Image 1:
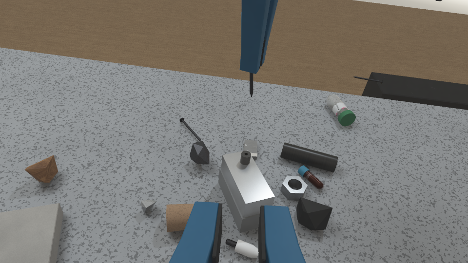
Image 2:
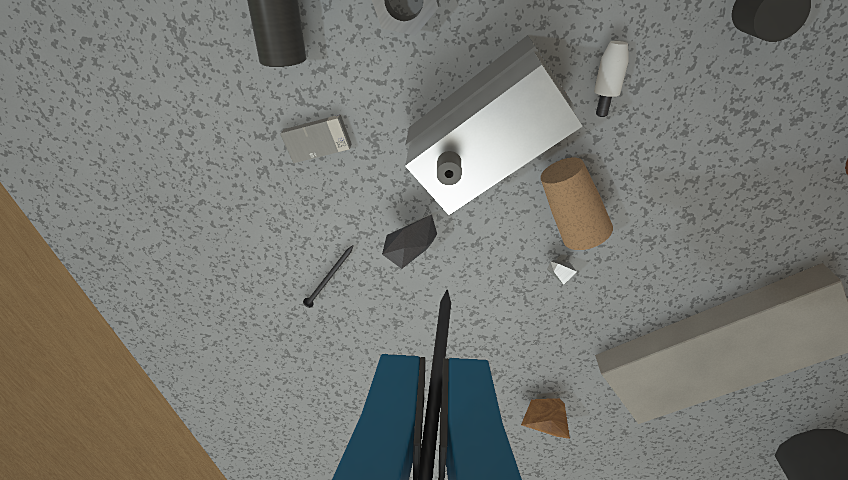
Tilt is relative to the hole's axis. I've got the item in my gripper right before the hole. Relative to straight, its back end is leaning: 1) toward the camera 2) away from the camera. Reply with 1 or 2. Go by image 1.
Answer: 2
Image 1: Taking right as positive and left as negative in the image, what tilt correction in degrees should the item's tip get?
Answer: -8.2°
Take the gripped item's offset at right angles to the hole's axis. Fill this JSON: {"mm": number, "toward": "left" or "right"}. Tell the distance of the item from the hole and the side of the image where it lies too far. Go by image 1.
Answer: {"mm": 3, "toward": "left"}
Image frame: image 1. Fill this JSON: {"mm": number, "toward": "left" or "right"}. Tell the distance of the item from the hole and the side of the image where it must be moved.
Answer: {"mm": 3, "toward": "right"}
